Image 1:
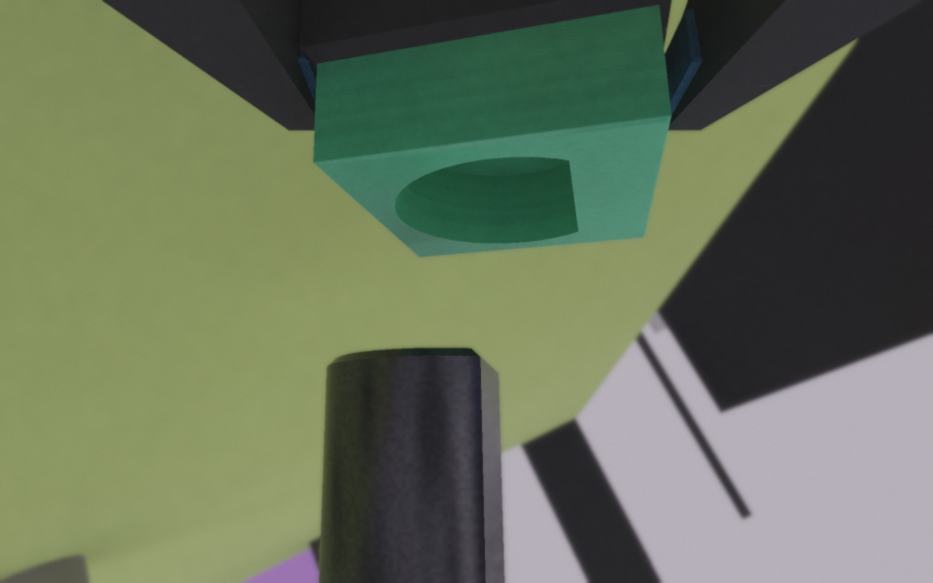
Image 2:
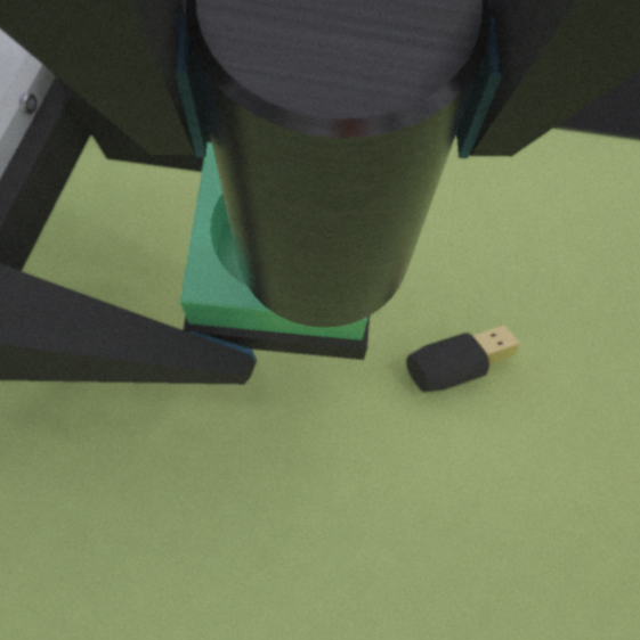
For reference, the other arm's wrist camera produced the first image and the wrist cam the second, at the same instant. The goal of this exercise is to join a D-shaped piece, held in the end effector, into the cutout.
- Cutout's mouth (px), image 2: (283, 226)
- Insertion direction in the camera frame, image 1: [-0.02, -0.98, 0.22]
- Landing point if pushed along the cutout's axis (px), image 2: (320, 290)
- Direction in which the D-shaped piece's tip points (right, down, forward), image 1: [-0.02, -0.97, 0.22]

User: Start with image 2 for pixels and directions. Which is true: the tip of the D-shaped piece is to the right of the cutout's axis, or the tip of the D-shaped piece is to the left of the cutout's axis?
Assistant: Right

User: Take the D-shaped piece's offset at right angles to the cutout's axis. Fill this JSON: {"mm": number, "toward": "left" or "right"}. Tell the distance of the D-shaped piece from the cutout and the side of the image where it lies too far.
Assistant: {"mm": 7.6, "toward": "right"}
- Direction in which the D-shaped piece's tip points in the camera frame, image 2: [-0.04, 0.31, 0.95]
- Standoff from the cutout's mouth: 18.9 mm
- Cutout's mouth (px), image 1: (508, 208)
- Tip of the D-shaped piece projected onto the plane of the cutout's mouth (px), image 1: (431, 237)
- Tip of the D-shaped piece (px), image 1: (432, 359)
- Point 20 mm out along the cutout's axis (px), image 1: (514, 356)
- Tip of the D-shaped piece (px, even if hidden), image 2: (323, 248)

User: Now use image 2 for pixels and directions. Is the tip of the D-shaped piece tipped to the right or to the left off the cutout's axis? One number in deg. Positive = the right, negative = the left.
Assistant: 0.2
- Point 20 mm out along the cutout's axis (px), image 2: (281, 174)
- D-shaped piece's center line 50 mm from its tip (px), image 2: (337, 36)

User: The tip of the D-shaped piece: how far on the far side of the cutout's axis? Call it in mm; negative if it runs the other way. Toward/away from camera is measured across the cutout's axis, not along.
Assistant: -14.2

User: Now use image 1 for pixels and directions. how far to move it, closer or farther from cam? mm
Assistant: closer, 11.6 mm

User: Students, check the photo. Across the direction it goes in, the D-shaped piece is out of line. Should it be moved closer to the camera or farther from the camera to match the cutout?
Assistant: Closer
